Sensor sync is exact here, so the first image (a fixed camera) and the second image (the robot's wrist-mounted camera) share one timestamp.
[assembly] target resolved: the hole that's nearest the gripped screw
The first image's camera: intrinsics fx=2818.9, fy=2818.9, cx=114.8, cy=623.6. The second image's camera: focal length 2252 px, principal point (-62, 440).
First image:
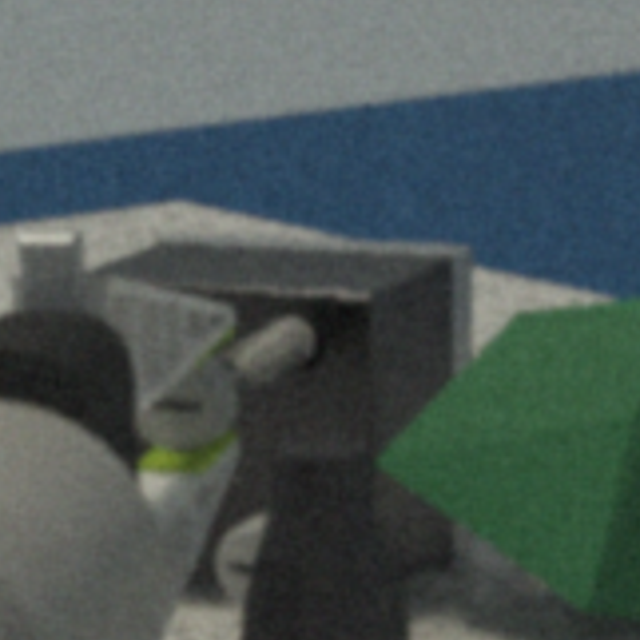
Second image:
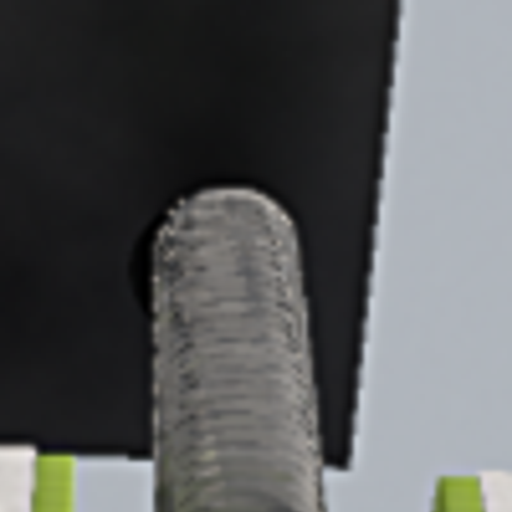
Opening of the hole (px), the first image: (302, 346)
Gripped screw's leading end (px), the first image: (293, 339)
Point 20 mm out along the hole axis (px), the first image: (260, 367)
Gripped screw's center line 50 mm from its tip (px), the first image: (195, 393)
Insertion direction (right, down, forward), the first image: [0.48, -0.29, 0.83]
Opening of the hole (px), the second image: (203, 269)
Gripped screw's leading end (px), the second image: (226, 248)
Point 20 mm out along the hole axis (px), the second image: (209, 400)
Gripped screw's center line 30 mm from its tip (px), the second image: (238, 480)
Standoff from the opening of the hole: 0.0004 m
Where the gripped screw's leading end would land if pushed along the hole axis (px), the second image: (226, 246)
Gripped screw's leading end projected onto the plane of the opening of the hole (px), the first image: (294, 339)
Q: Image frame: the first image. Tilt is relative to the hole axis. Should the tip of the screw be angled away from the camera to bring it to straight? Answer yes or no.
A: no
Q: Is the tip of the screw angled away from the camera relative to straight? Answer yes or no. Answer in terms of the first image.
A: yes
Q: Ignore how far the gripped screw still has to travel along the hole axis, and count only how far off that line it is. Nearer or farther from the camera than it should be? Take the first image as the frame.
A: farther
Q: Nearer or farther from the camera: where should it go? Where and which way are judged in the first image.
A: nearer
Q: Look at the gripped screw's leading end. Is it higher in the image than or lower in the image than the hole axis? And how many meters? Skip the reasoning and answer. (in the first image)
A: Higher, 0.0021 m
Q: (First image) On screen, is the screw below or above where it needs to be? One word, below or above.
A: above
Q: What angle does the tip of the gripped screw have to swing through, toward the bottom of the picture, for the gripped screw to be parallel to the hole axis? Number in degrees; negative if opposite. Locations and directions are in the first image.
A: 1
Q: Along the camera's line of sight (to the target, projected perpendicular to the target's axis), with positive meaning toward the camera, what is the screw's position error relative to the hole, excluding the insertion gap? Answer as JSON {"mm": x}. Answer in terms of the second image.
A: {"mm": 1.7}
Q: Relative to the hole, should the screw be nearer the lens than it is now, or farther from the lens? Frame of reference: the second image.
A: Farther
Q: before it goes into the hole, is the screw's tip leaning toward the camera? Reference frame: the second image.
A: yes
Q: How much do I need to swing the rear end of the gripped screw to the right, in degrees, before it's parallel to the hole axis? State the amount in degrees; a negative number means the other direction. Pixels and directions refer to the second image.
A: 0
